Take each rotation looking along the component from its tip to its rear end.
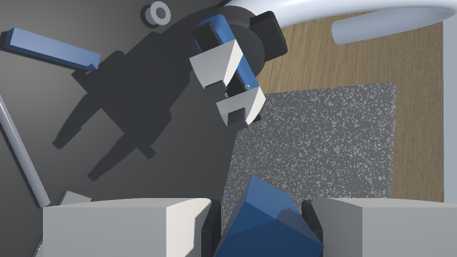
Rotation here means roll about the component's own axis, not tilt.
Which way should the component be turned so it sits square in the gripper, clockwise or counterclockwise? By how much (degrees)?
29° clockwise
